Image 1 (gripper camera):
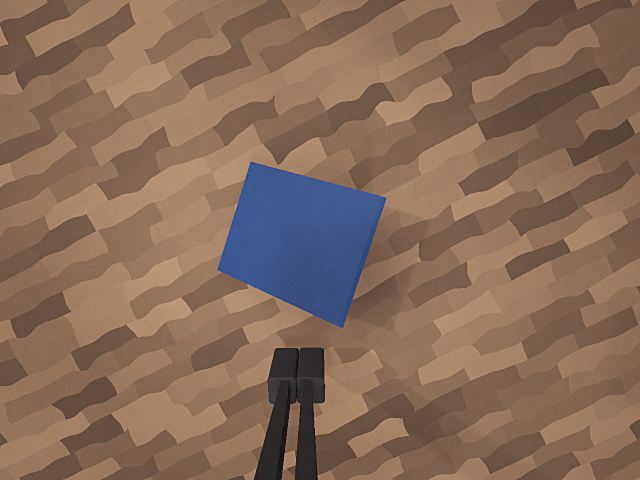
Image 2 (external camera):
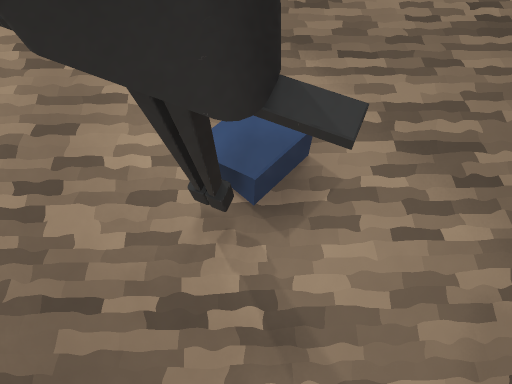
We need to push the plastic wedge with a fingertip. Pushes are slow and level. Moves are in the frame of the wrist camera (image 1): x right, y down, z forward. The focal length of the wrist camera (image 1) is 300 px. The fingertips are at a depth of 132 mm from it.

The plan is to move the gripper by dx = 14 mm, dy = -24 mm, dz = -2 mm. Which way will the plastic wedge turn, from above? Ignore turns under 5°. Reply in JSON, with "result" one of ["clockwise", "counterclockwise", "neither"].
{"result": "counterclockwise"}
